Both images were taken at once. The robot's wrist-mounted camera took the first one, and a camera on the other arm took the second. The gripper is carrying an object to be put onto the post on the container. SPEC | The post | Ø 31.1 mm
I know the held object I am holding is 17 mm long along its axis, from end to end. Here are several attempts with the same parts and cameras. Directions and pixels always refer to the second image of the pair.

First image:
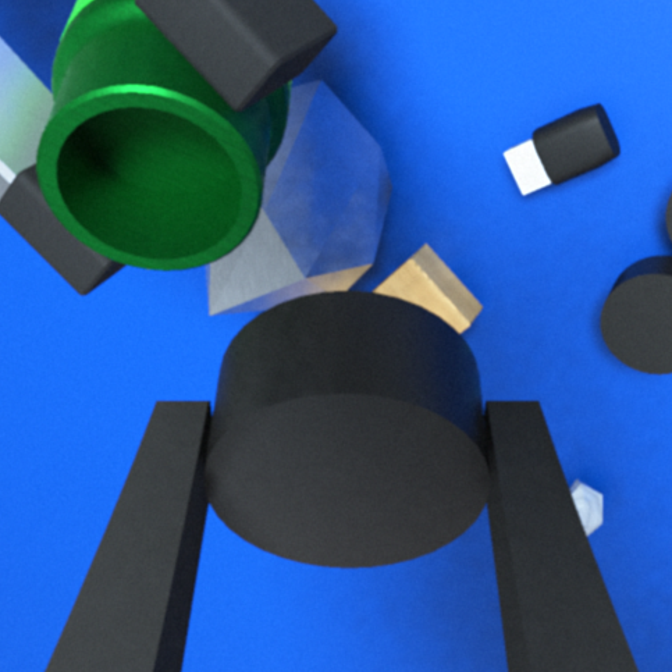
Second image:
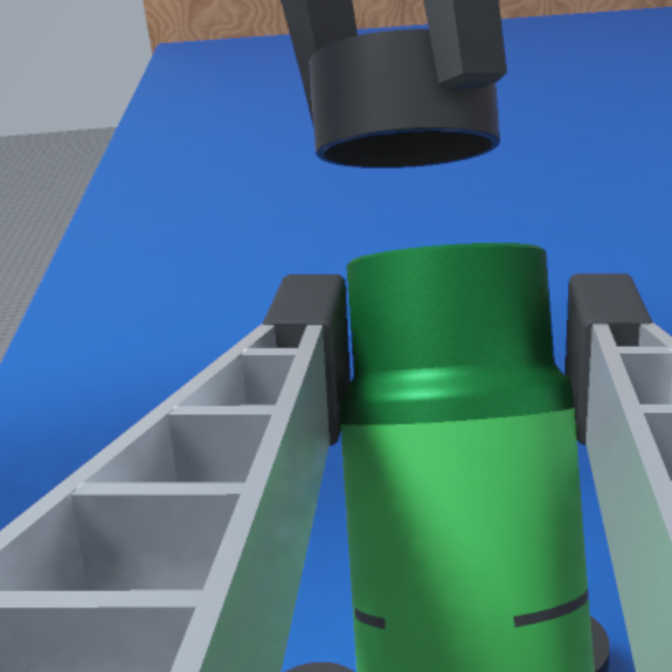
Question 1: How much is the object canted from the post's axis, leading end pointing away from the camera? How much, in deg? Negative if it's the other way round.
+0.6

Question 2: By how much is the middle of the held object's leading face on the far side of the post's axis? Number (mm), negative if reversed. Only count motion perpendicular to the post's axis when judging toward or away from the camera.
+31.1

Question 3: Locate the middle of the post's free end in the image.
(446, 256)

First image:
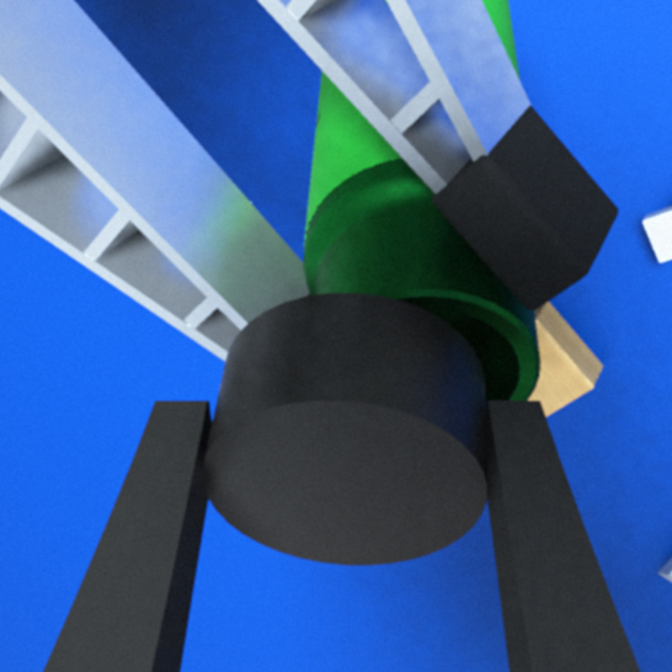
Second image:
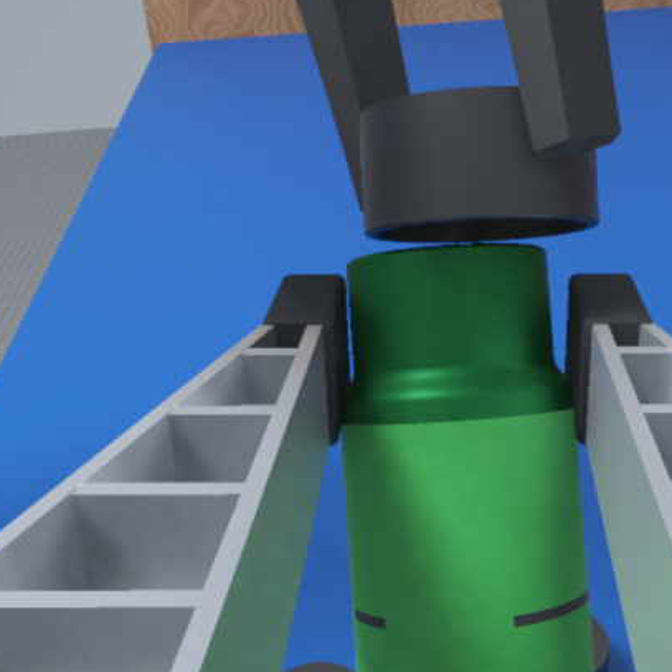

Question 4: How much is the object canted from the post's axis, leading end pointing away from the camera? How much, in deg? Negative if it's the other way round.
+1.6

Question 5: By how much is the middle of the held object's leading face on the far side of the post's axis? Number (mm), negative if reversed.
-7.7

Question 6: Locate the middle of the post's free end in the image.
(446, 256)

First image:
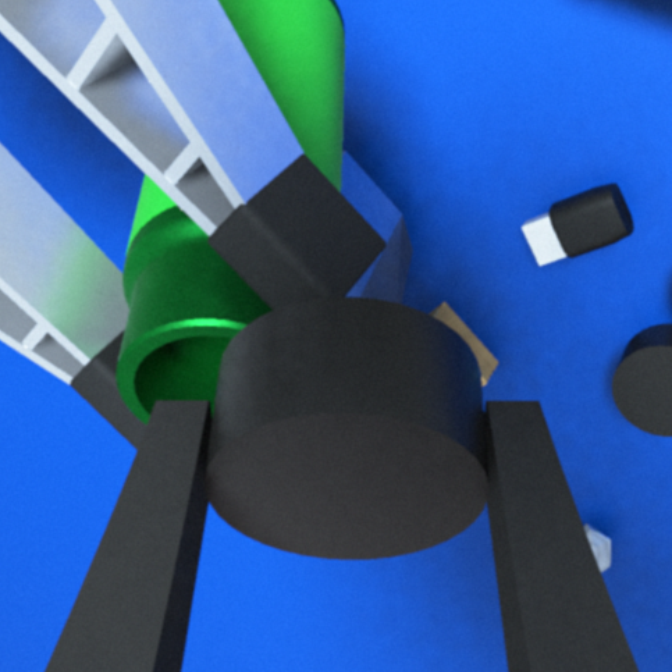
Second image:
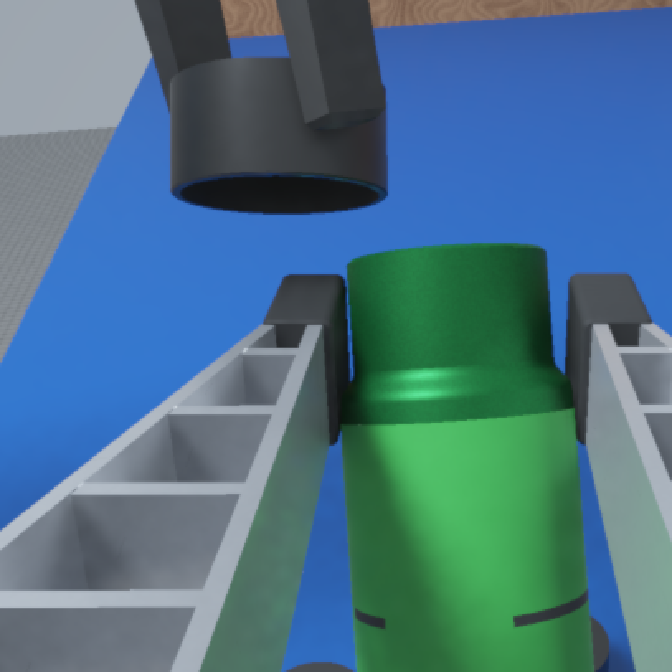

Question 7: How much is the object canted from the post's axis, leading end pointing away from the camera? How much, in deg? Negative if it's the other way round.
-1.1

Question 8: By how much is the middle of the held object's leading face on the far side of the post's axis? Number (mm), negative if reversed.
+8.0

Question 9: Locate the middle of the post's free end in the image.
(446, 256)

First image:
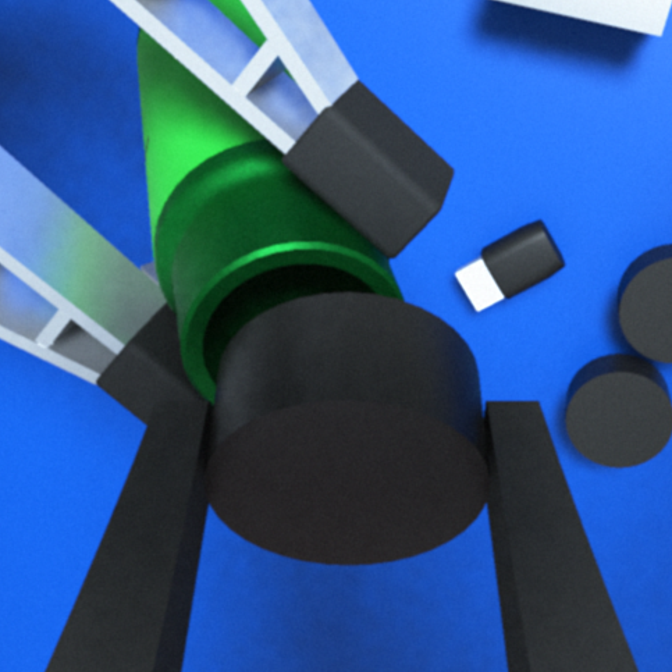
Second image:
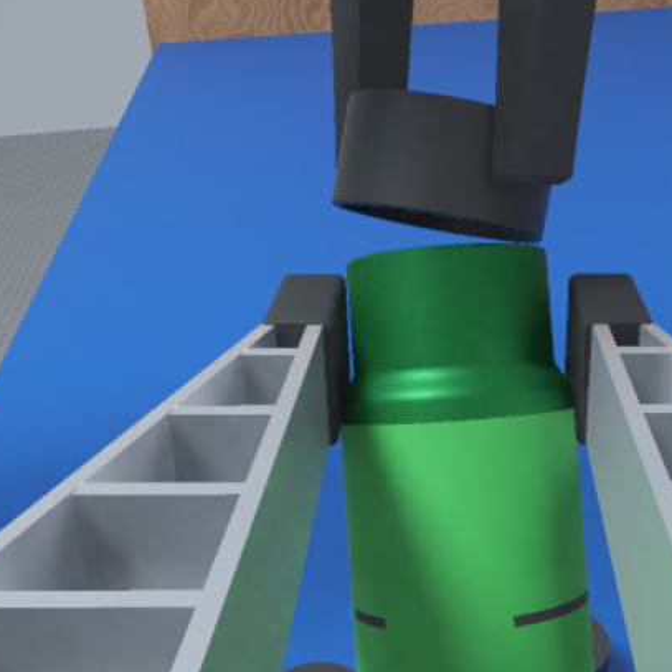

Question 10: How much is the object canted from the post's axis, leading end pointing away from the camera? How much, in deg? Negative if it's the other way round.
+3.6

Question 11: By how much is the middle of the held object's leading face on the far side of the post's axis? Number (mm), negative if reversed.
+6.6

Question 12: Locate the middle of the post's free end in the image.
(446, 256)

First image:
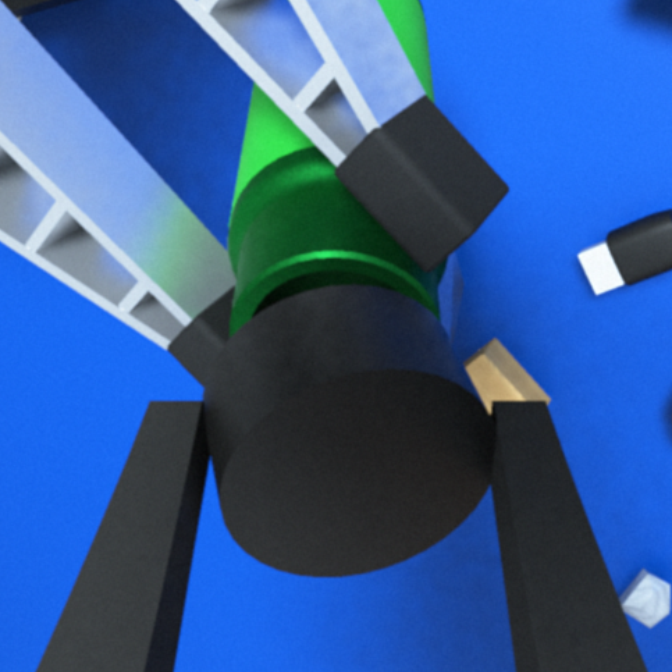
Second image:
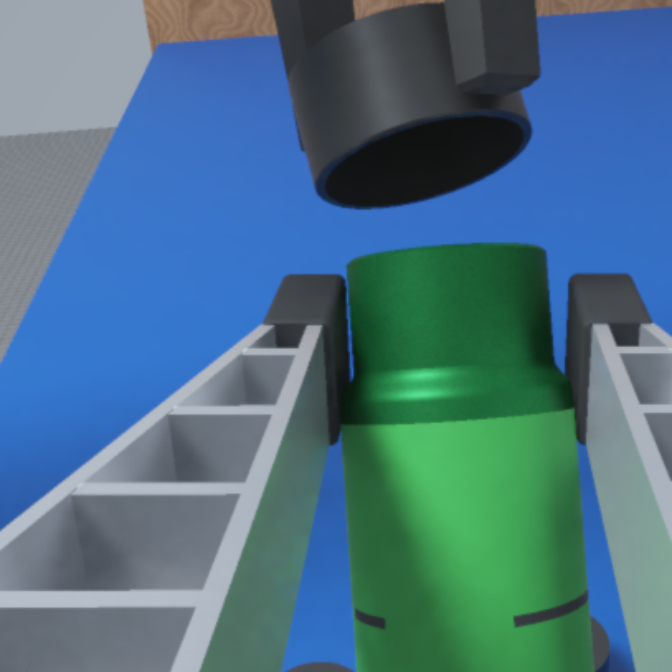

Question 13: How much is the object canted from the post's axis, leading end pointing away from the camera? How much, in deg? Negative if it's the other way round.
-9.0

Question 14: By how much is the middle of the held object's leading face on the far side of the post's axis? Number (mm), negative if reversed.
-2.0

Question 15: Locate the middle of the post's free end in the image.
(446, 256)

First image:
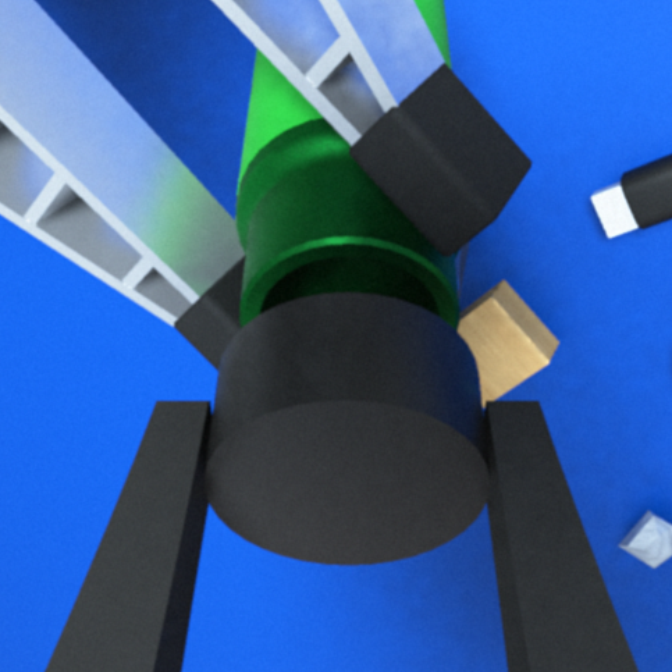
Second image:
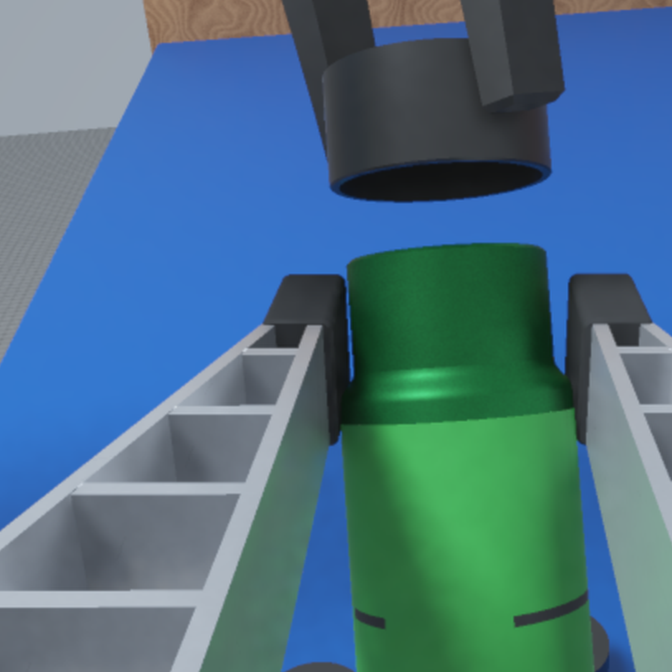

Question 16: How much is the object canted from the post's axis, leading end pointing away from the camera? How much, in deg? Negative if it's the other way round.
0.0

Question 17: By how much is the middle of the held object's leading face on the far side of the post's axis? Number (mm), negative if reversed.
0.0

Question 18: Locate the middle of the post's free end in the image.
(446, 256)
